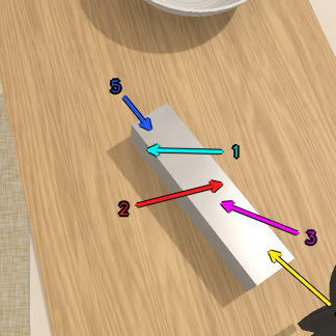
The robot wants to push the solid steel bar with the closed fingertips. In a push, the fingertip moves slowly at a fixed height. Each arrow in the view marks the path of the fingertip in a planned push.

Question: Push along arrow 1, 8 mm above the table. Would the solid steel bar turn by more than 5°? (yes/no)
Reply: yes
